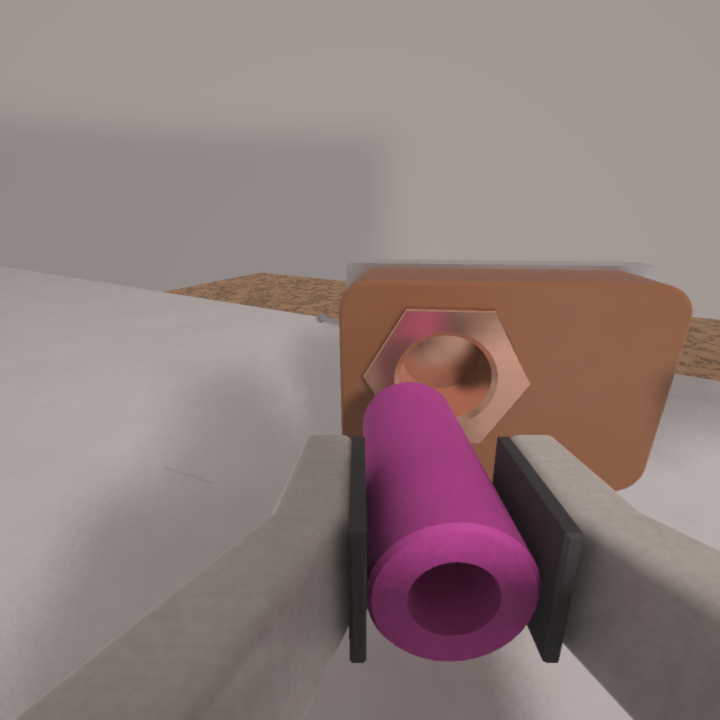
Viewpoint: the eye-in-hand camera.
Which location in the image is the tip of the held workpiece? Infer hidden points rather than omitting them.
(408, 424)

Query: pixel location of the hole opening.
(445, 380)

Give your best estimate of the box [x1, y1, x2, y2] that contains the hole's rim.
[399, 337, 492, 420]

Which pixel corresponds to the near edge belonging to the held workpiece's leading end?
(403, 382)

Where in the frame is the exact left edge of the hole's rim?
(399, 383)

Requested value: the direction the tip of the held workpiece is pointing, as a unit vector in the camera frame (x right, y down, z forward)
[0.00, -0.29, 0.96]

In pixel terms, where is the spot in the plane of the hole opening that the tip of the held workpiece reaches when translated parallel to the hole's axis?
(408, 392)

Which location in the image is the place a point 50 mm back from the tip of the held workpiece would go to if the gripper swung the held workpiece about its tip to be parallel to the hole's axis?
(404, 604)

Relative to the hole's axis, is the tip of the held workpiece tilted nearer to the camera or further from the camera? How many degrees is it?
further, 4°

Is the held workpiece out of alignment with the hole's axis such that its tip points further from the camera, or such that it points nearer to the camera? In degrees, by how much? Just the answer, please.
further, 4°

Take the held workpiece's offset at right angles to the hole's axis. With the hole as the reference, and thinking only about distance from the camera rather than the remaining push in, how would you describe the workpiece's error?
Further from the camera than the target

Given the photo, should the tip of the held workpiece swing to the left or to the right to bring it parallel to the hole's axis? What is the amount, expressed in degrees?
right, 8°

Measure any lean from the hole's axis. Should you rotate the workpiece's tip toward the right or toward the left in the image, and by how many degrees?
Toward the right, 8°
